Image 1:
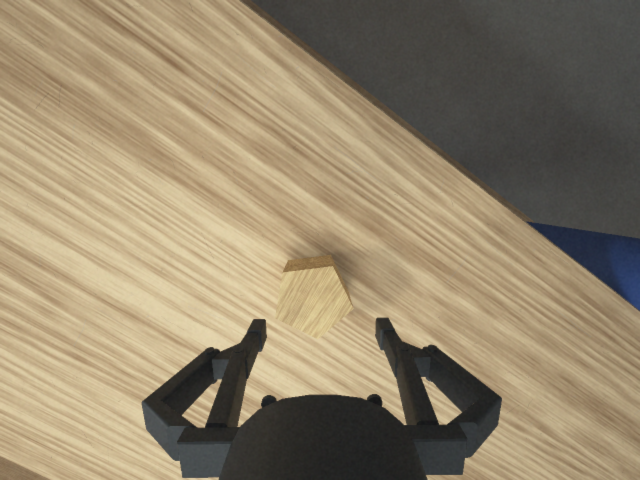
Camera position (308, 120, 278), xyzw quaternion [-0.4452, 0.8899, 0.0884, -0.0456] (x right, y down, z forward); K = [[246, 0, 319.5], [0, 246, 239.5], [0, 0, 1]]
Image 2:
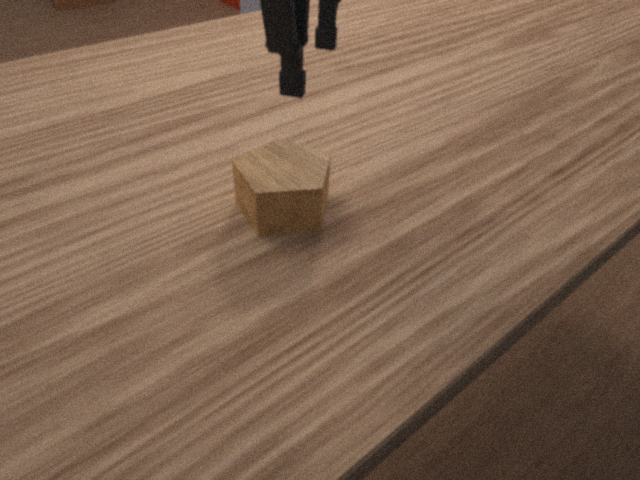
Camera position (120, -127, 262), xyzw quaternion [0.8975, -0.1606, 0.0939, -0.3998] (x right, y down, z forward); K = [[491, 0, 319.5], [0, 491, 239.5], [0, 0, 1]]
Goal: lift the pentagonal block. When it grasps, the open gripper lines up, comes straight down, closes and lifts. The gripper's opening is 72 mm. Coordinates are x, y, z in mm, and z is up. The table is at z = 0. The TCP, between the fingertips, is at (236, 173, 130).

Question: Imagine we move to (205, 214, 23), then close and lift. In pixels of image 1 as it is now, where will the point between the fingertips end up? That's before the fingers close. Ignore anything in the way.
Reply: (308, 315)

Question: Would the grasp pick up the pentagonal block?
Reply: No

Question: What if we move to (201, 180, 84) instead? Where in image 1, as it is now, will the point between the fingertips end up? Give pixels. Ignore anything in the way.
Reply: (338, 332)

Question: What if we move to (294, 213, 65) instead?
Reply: (246, 265)

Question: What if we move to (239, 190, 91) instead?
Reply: (301, 311)

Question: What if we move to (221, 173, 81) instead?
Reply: (330, 309)
